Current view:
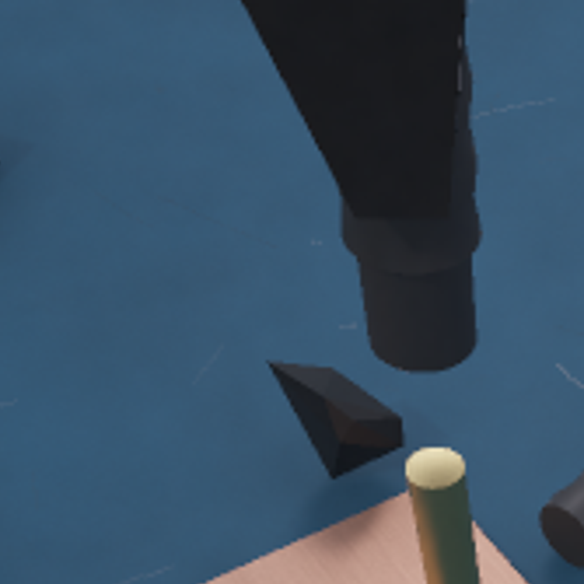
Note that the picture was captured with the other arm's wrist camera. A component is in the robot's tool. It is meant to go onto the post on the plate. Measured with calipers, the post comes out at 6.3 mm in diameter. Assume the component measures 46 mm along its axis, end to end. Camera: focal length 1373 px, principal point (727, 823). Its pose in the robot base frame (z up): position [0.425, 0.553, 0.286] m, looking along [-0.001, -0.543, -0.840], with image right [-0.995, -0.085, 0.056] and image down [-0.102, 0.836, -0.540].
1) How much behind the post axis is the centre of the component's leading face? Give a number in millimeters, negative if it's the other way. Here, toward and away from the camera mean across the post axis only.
7

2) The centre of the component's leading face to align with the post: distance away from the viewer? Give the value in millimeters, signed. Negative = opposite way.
-7

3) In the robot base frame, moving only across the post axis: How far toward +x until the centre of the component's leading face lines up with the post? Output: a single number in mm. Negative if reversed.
-1

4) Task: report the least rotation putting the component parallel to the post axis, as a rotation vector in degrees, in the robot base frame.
[-1, 2, 0]

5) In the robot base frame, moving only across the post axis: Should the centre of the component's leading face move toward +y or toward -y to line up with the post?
+y

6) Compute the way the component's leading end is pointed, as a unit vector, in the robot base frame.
[0.04, 0.02, -1.00]

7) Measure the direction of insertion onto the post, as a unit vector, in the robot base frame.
[0.00, 0.00, -1.00]

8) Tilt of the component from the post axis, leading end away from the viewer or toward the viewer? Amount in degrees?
0°
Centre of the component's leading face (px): (423, 340)
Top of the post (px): (434, 468)
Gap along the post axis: 11 mm
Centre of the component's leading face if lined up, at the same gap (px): (421, 387)
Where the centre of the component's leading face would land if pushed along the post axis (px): (436, 421)
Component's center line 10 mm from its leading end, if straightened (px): (410, 255)
